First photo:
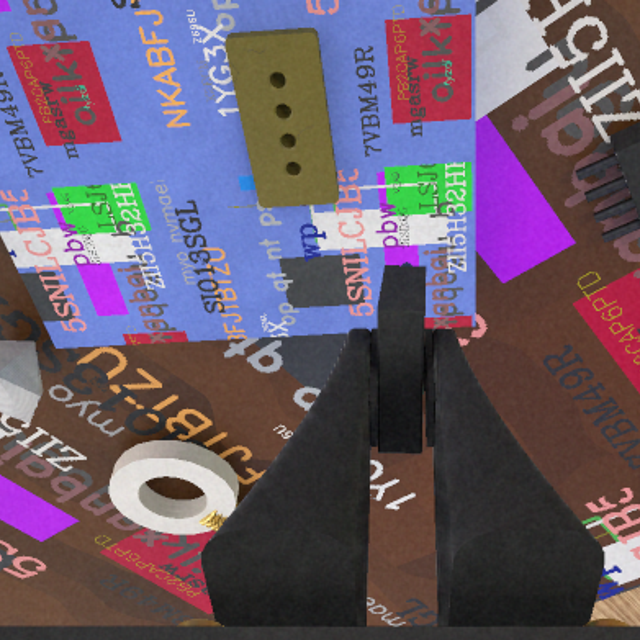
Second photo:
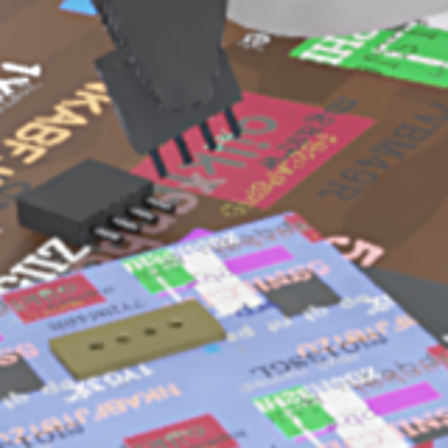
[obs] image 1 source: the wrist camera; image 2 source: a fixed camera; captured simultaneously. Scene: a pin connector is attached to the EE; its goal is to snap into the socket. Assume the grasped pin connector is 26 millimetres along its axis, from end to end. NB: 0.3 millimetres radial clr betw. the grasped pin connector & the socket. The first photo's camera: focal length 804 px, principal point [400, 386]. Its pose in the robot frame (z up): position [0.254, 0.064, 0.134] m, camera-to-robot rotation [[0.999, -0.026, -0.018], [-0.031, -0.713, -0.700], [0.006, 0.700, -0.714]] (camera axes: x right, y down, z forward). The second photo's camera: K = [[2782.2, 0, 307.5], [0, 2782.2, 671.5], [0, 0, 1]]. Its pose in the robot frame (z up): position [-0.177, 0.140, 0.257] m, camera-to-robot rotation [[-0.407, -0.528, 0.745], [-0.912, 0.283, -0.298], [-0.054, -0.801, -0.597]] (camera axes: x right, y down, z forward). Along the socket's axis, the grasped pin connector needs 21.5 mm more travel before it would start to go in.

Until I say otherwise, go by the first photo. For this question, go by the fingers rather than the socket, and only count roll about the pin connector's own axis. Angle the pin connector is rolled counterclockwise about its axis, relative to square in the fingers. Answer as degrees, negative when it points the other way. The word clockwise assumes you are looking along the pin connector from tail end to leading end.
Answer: -0.3
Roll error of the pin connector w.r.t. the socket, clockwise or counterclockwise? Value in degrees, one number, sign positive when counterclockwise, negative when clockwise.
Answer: -3.7
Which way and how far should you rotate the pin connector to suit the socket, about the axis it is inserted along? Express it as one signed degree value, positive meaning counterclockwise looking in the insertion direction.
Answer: +3.7°
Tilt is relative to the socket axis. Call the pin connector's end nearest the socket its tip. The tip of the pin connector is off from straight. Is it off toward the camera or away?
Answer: away
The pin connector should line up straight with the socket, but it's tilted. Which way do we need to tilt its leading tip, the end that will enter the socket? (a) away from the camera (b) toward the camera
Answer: b
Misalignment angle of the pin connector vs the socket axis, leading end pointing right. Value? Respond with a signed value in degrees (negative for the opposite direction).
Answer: 4.5
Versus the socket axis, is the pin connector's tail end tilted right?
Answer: no
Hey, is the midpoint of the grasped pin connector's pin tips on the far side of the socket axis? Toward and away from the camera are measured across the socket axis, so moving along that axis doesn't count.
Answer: yes
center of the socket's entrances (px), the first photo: [285, 127]
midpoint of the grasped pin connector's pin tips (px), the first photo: [406, 313]
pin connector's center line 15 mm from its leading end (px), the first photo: [403, 352]
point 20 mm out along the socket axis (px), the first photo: [272, 192]
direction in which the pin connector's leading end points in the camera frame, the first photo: [0.04, -0.45, 0.89]
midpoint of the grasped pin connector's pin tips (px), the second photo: [201, 155]
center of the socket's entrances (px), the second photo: [136, 334]
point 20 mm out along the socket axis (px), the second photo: [126, 233]
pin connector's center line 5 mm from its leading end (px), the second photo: [191, 133]
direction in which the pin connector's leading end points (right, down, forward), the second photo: [0.31, 0.66, 0.68]
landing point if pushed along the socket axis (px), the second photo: [210, 261]
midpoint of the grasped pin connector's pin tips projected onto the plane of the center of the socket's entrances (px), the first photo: [405, 237]
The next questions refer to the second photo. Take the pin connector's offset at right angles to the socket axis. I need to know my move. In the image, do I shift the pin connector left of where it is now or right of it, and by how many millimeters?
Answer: Left of it, 14.5 mm
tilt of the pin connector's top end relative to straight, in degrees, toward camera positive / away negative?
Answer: +7.9°
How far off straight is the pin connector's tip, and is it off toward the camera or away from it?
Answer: 7.9°, away from the camera
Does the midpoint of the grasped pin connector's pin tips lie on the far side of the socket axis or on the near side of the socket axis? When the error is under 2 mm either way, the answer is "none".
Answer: far side
